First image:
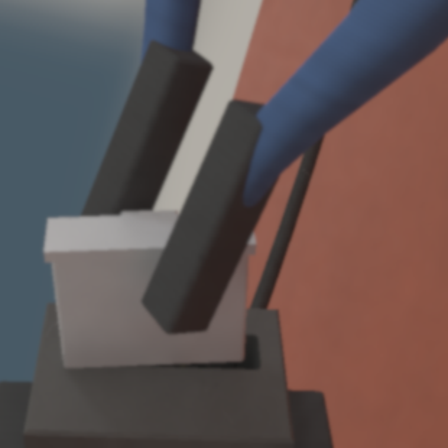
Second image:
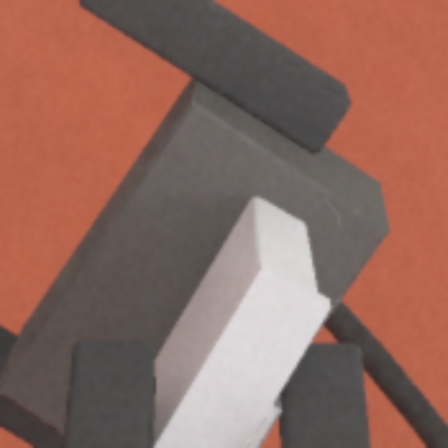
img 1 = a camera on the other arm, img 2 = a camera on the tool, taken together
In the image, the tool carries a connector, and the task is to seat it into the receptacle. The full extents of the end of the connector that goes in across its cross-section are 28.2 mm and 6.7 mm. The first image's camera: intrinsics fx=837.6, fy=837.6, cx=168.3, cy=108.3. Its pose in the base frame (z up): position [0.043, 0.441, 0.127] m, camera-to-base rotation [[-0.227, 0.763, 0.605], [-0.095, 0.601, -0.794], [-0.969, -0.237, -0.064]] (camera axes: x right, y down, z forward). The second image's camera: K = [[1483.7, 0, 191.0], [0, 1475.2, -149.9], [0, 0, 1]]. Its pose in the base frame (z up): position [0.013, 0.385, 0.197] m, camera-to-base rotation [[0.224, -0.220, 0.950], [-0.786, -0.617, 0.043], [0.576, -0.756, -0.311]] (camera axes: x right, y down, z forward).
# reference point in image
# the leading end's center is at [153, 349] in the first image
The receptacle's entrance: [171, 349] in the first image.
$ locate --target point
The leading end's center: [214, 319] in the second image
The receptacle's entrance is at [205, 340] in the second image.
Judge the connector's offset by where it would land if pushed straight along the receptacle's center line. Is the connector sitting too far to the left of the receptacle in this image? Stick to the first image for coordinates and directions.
Yes
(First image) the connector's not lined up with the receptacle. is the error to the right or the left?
to the left
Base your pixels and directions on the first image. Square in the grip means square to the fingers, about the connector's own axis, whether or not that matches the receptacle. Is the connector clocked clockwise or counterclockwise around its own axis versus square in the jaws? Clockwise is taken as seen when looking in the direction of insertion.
clockwise
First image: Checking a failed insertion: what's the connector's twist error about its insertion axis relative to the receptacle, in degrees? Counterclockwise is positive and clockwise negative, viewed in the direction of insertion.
3.3°
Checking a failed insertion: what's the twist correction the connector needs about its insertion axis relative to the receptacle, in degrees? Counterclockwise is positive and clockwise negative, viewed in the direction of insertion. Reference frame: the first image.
-3.3°
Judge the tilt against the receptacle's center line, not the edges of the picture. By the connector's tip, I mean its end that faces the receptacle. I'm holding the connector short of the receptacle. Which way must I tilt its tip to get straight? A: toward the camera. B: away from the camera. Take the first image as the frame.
B
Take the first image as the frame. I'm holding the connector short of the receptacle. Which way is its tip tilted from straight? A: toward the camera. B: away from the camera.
A
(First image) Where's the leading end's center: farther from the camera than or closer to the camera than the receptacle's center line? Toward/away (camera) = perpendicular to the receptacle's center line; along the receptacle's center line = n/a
closer
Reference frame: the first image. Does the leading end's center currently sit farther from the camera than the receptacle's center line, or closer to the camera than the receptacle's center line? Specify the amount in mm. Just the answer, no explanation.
closer, 0.6 mm
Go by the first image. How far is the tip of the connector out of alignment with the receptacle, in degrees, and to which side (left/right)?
2.1 degrees, right
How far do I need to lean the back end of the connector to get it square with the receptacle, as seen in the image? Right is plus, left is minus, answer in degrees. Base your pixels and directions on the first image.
2.1°
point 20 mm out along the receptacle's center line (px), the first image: [174, 259]
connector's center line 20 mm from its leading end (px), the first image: [150, 255]
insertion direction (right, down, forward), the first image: [-0.02, 0.82, 0.57]
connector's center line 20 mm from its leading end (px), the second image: [213, 401]
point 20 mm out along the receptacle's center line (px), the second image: [194, 428]
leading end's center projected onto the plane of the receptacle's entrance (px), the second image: [215, 316]
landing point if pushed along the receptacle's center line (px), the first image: [153, 352]
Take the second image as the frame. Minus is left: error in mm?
0.7 mm
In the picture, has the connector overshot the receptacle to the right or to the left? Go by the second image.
It has overshot to the right.
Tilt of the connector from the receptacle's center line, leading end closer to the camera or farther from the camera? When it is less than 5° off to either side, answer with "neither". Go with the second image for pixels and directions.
neither
